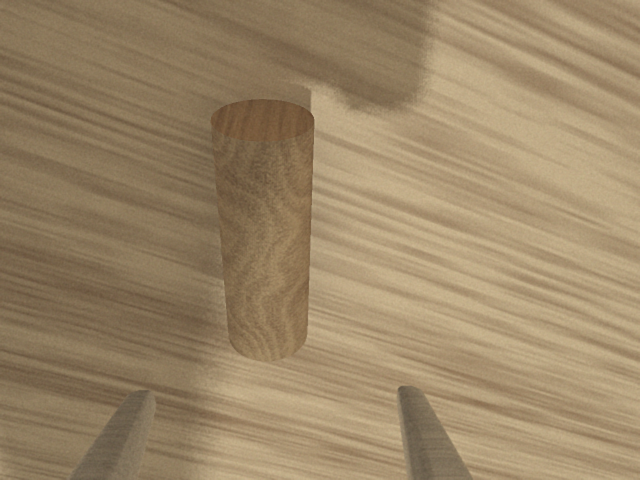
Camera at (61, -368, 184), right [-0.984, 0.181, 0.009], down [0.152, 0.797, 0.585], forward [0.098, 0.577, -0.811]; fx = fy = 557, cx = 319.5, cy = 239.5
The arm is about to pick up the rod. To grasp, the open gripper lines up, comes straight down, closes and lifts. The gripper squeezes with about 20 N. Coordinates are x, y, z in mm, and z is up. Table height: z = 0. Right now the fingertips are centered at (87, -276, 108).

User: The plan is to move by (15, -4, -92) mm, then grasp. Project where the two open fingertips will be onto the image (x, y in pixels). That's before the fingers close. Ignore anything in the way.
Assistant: (169, 177) and (318, 175)

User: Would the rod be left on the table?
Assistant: No.

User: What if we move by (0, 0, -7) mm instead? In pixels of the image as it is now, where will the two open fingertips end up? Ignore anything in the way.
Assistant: (161, 374) and (393, 370)

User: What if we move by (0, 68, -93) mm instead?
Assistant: (263, 319) and (386, 317)

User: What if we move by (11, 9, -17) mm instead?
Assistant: (141, 370) and (347, 366)
